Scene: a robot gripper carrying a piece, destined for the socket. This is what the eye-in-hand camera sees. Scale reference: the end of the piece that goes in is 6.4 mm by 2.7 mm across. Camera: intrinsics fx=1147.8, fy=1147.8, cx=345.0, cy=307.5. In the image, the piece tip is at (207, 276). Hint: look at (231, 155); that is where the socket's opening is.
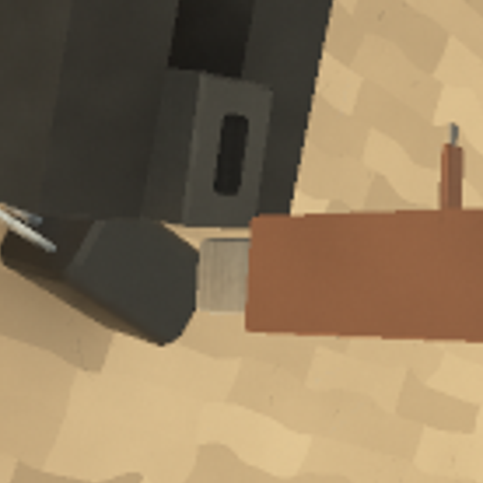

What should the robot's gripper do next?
Swing the piece's back end 10 degrees down in the image, pivoting on its tip. Twist it 6 degrees counterclockwise, as seen from its back end. Shift the piece 11 mm up in the image and 1 mm farther from the camera. Then push it straight in.
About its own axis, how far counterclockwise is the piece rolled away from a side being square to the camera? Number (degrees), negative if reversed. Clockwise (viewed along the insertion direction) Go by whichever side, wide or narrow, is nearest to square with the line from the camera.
-6
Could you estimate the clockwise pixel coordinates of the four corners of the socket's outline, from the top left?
(223, 112), (250, 116), (239, 196), (212, 194)
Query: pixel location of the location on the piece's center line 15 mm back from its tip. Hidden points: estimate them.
(344, 276)
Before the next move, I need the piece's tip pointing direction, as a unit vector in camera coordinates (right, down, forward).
[-0.81, -0.02, 0.59]
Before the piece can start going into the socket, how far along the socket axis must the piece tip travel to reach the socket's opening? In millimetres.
1 mm
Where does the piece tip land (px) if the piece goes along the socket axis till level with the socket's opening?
(196, 273)
